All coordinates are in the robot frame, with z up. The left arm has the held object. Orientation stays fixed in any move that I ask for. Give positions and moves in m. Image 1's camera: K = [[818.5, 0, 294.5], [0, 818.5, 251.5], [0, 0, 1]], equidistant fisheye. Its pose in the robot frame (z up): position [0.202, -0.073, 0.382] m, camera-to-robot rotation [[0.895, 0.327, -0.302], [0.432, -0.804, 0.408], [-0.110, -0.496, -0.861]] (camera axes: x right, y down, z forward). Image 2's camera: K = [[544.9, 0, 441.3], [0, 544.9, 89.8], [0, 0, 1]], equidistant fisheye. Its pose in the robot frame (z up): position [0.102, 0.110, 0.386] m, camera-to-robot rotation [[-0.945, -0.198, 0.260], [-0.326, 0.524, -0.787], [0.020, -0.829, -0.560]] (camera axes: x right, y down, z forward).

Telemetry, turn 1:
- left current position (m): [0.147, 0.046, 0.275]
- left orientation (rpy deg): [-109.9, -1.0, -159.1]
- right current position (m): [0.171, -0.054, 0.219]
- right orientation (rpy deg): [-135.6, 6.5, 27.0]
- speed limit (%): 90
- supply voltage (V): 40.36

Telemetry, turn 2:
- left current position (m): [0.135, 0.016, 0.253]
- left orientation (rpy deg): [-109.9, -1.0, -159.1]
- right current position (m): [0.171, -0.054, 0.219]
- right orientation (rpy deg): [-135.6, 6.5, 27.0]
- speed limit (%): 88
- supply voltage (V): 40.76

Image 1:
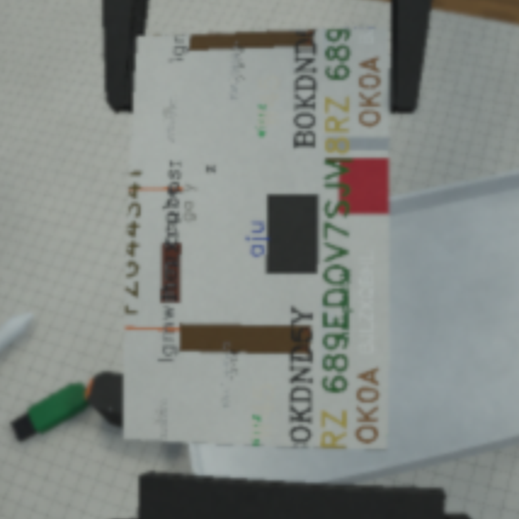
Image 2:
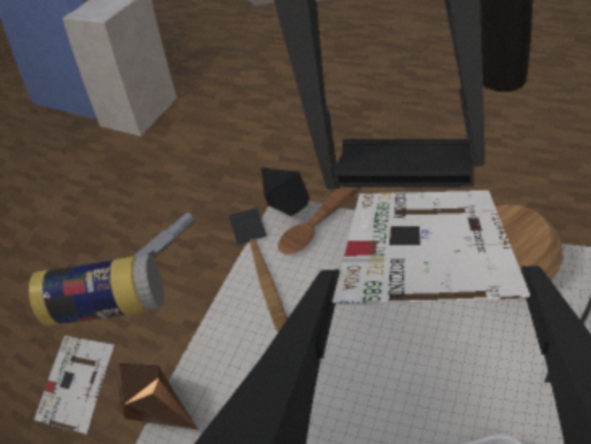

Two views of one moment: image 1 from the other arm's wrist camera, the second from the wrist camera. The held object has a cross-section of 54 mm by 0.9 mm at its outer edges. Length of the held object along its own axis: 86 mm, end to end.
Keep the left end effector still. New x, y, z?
[0.135, 0.016, 0.253]
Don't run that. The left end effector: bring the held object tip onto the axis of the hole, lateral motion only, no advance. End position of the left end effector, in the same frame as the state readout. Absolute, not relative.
[0.143, 0.018, 0.256]
